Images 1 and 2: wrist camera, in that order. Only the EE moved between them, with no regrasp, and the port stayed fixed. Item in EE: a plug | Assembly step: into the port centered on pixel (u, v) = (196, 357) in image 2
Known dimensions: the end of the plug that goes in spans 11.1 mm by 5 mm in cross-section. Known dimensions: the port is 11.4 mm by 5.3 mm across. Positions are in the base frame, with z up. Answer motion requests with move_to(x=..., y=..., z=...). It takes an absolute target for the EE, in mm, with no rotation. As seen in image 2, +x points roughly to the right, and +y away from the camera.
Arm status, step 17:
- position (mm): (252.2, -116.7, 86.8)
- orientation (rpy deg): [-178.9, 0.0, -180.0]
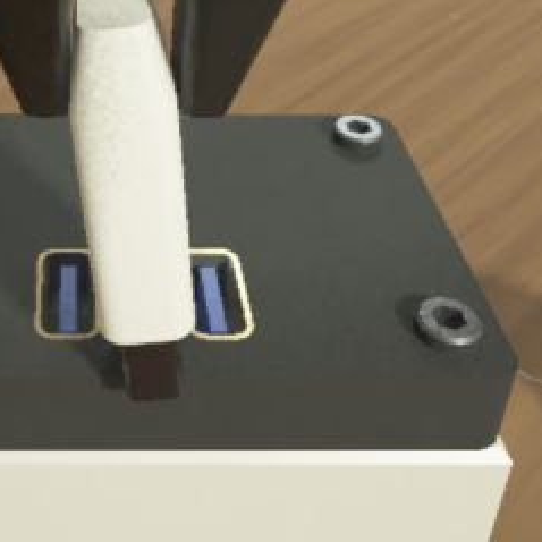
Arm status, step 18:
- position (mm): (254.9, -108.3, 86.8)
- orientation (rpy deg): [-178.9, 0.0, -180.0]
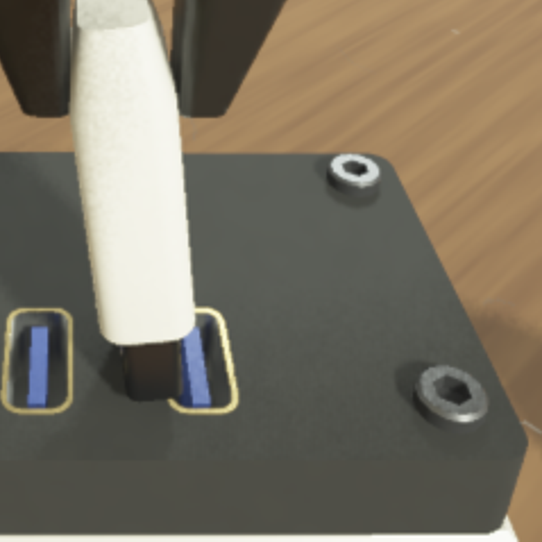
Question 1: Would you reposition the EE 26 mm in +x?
move_to(x=280.9, y=-108.3, z=86.8)

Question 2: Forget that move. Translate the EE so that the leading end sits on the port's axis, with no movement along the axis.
move_to(x=259.1, y=-107.4, z=86.8)
